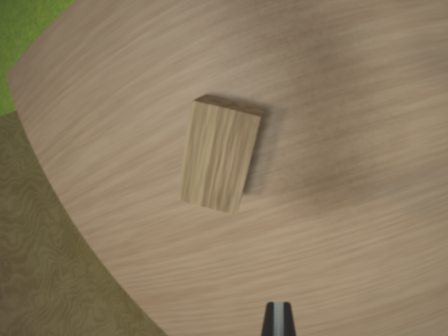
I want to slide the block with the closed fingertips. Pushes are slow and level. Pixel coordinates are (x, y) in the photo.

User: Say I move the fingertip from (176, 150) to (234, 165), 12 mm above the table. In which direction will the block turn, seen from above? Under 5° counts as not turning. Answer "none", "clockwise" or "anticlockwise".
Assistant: anticlockwise
